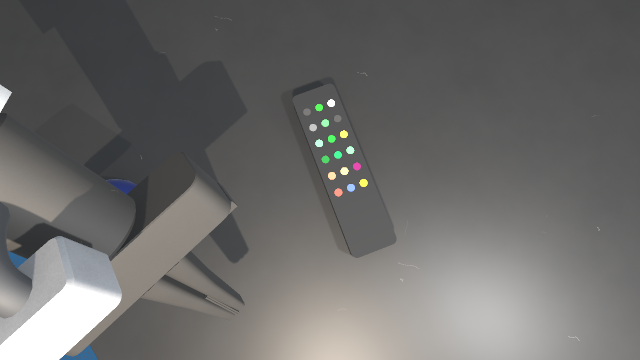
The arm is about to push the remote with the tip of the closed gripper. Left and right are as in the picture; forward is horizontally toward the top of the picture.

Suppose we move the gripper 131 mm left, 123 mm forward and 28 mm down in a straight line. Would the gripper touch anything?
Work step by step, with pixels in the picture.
Path of the gripper's tip: [235, 307] to [96, 152]
Height above the table: 61 mm to 33 mm
Nothing is in the way.
Answer: No.
